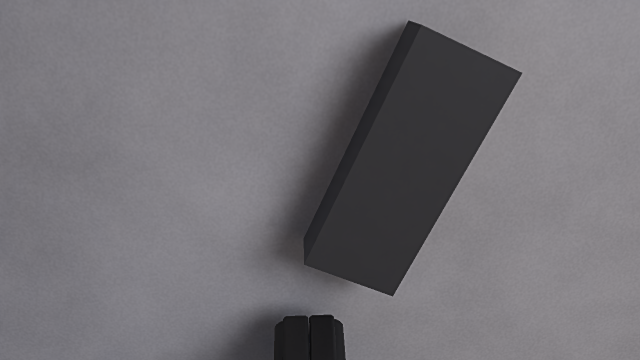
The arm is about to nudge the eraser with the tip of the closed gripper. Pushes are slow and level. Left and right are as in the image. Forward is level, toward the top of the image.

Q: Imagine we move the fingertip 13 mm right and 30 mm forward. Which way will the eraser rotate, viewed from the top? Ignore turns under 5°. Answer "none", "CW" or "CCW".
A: none
